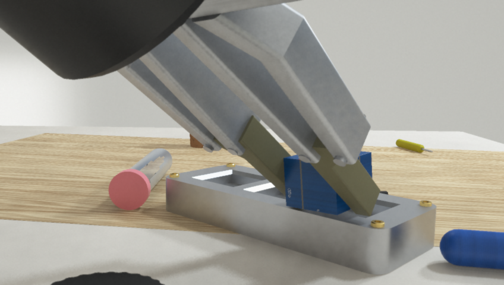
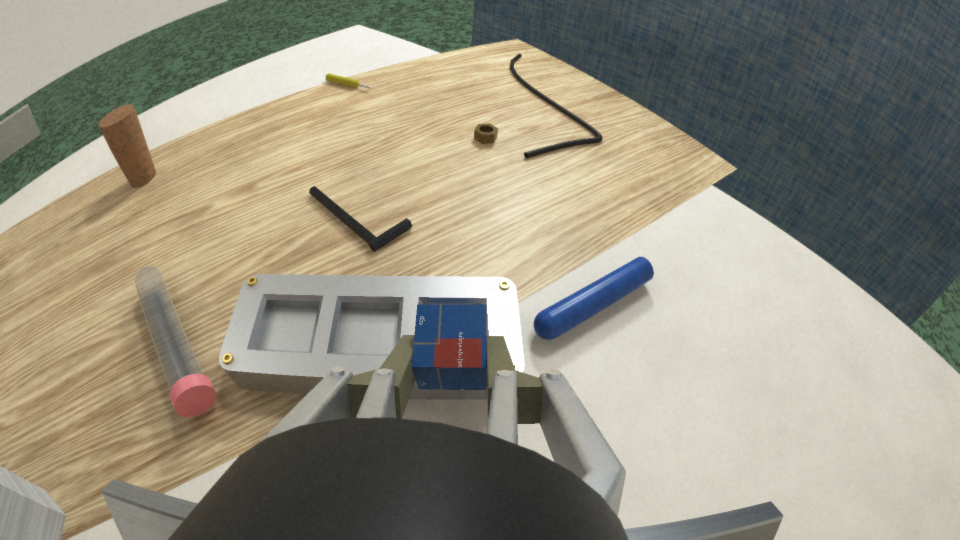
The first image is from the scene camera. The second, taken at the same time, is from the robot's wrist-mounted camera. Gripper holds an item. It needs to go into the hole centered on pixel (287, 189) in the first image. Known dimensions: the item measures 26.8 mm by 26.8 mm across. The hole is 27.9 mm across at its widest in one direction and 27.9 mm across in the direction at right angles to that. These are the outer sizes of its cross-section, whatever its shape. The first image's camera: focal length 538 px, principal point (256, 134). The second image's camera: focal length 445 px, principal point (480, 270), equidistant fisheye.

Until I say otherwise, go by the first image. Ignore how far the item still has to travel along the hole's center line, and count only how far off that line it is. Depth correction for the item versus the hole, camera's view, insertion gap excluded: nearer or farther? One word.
farther

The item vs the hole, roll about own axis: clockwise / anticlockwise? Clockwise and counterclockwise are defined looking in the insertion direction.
clockwise

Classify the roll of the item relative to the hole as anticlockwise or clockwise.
clockwise
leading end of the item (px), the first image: (329, 202)
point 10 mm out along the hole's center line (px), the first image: (287, 170)
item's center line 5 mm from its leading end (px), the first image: (329, 191)
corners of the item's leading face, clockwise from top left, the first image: (286, 206), (323, 192), (373, 199), (337, 215)
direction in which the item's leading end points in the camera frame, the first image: [0.07, 0.99, 0.13]
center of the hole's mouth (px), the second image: (366, 324)
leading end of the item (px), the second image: (453, 359)
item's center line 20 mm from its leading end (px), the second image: (450, 336)
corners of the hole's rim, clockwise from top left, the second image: (340, 299), (399, 300), (394, 352), (331, 350)
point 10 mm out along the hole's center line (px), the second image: (362, 311)
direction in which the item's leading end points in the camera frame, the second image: [0.00, 0.61, 0.79]
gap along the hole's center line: 4.2 mm
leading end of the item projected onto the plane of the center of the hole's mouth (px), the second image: (453, 364)
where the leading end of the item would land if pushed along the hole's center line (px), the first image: (329, 212)

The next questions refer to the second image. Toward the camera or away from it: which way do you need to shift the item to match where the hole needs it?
Away

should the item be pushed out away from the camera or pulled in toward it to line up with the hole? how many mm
pushed out away from the camera, 25.8 mm
